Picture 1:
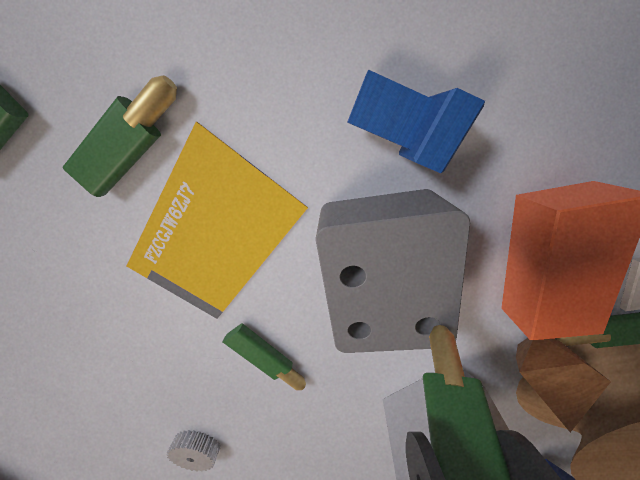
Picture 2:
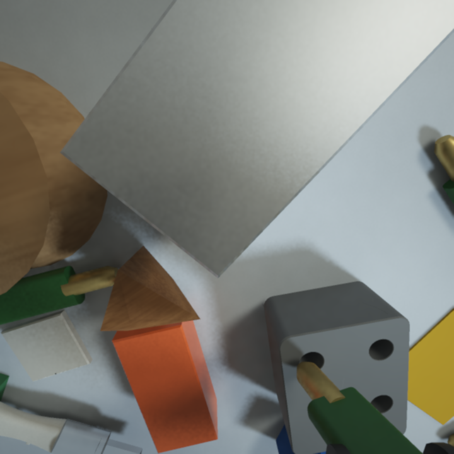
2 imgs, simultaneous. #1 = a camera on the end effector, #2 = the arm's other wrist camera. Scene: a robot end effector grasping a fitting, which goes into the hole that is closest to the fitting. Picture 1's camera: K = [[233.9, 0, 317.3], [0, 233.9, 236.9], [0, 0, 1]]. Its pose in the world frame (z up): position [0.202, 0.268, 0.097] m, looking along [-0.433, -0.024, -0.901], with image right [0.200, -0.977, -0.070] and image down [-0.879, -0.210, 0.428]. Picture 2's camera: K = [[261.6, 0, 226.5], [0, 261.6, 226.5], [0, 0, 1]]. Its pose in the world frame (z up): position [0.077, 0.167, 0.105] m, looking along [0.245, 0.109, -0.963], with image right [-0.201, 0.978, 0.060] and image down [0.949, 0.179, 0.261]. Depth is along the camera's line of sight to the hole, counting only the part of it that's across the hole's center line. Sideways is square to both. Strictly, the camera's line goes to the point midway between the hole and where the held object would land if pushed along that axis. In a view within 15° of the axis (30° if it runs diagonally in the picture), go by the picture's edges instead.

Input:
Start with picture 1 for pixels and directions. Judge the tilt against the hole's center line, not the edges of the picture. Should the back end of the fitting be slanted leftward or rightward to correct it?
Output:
It should be slanted rightward.
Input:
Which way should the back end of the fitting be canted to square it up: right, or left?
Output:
It should be canted right.
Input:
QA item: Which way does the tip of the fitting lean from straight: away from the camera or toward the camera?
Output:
The tip leans 6.2° toward the camera.
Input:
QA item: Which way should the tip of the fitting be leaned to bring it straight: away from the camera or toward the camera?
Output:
The tip should be leaned 6.2° away from the camera.
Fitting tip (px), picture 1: [440, 329]
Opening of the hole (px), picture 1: [427, 326]
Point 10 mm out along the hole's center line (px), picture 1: [438, 348]
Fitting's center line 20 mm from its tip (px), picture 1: [452, 387]
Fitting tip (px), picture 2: [303, 368]
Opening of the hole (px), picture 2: [311, 362]
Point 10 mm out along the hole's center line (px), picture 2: [323, 385]
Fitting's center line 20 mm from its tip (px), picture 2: [337, 409]
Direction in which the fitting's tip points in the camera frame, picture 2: [-0.21, -0.05, 0.98]
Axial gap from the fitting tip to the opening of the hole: 1.7 mm
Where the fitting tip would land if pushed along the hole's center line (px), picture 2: [301, 364]
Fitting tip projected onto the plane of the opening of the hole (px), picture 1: [438, 325]
